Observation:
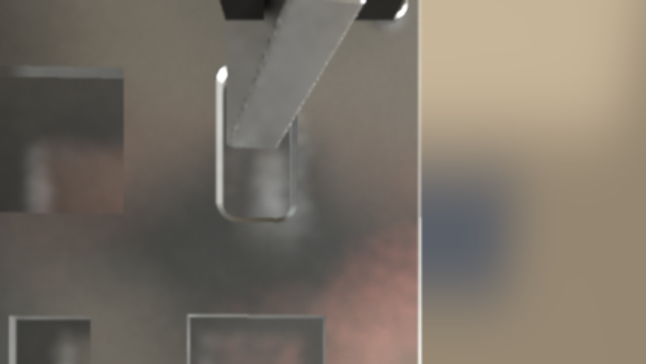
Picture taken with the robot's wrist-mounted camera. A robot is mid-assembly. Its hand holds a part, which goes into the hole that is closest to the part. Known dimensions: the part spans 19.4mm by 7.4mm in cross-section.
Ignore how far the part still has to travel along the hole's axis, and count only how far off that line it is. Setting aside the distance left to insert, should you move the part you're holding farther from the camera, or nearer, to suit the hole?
Nearer

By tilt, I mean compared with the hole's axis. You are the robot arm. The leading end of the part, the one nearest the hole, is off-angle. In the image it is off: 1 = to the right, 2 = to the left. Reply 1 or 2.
2

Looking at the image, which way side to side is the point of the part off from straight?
Left

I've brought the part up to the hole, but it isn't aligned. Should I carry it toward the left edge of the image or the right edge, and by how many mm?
The right edge, 1.4 mm

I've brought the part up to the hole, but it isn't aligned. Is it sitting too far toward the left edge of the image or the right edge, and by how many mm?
The left edge, 1.4 mm

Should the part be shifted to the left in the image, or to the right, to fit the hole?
It should be shifted to the right.
